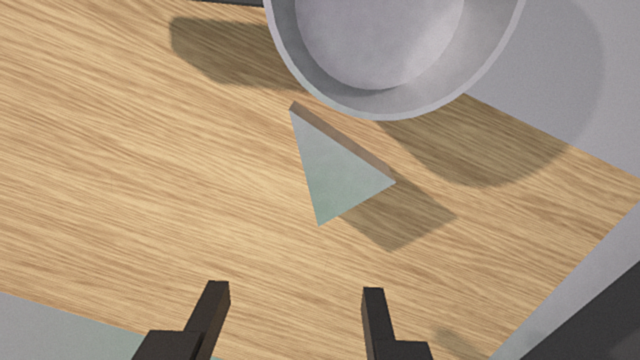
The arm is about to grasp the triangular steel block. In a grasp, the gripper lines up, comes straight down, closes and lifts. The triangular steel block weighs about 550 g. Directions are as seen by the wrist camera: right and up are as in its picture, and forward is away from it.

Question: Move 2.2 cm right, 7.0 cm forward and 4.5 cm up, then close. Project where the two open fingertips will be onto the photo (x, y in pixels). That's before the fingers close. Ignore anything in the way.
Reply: (289, 192) and (378, 196)

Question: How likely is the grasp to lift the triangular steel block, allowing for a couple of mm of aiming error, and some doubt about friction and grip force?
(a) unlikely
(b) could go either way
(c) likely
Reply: a

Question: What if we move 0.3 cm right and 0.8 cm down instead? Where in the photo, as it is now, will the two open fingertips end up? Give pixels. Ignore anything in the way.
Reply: (237, 306) and (367, 312)

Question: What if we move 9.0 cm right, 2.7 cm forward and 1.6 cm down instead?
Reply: (399, 301) and (510, 305)

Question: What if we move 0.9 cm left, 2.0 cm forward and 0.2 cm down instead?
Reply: (224, 280) and (339, 285)

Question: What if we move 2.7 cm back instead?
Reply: (211, 314) and (370, 320)
